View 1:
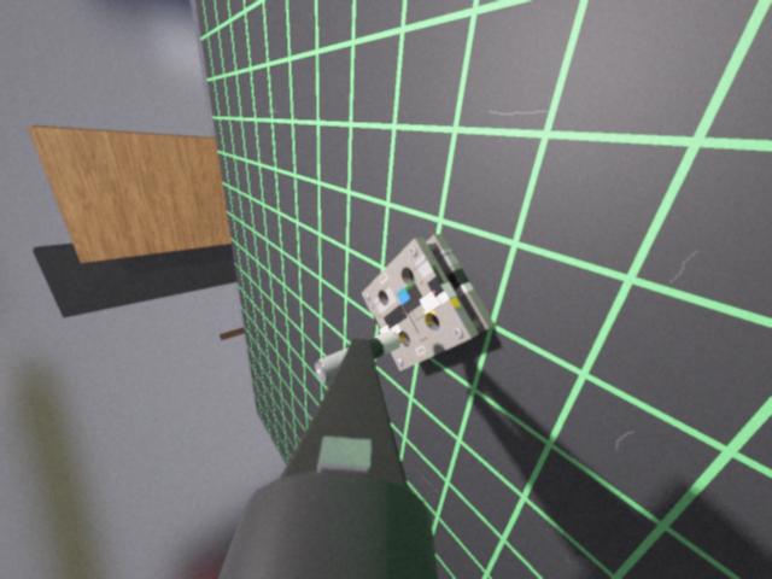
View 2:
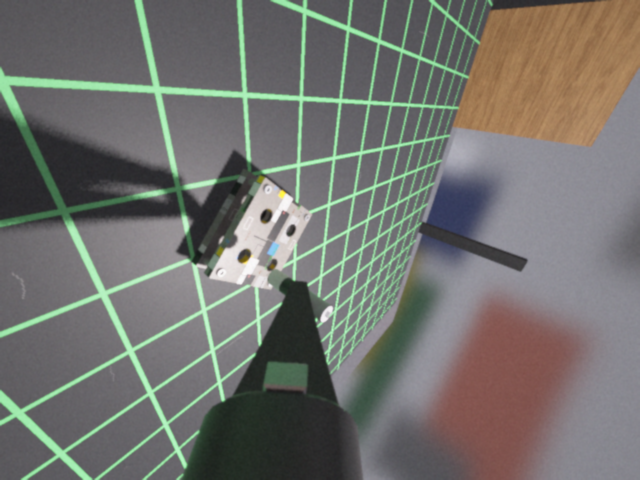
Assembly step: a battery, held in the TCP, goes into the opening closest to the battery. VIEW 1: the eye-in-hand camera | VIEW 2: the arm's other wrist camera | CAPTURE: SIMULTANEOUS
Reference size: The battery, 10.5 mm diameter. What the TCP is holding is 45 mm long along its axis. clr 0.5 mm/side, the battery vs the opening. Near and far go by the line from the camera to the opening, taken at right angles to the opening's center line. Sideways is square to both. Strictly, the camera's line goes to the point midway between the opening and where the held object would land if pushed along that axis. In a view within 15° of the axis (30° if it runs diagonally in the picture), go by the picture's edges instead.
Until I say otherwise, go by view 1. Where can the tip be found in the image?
(394, 339)

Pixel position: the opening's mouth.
(431, 322)

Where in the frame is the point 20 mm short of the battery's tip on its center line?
(364, 352)

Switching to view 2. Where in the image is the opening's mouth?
(244, 256)

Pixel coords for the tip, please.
(273, 276)

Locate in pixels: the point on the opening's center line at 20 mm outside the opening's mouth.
(262, 268)

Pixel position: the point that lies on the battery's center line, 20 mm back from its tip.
(295, 291)

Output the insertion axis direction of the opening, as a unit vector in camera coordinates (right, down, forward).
[-0.76, -0.39, 0.53]

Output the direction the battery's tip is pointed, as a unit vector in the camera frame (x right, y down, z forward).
[-0.76, -0.39, 0.53]

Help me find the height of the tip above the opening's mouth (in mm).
30

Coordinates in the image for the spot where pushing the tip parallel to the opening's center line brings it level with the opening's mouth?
(244, 256)

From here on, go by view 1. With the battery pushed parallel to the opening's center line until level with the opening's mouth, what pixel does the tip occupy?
(432, 322)
